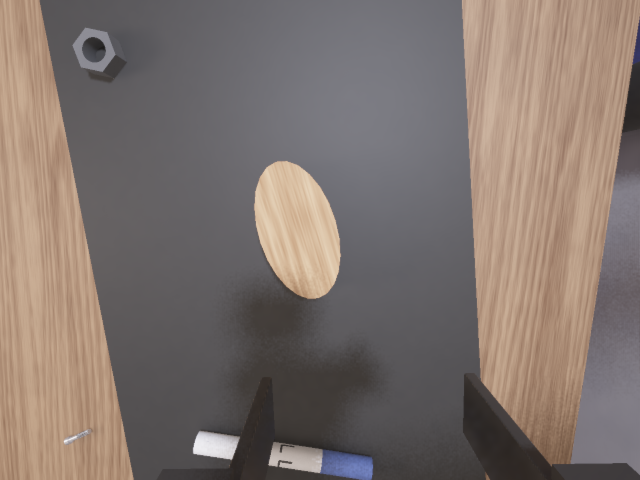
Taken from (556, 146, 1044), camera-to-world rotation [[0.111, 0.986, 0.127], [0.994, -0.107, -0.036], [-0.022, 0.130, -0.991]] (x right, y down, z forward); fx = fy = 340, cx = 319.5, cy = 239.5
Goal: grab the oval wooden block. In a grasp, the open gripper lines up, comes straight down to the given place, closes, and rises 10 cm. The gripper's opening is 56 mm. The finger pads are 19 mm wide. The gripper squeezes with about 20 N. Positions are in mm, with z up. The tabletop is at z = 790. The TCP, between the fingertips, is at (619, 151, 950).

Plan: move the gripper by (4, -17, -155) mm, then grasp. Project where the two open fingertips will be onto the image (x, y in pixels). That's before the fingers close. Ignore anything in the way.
(284, 286) and (359, 284)

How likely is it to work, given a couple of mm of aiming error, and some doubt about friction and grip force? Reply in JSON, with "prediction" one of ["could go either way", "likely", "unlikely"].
{"prediction": "unlikely"}

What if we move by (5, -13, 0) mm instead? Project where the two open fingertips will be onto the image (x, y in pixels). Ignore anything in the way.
(231, 424) and (418, 421)
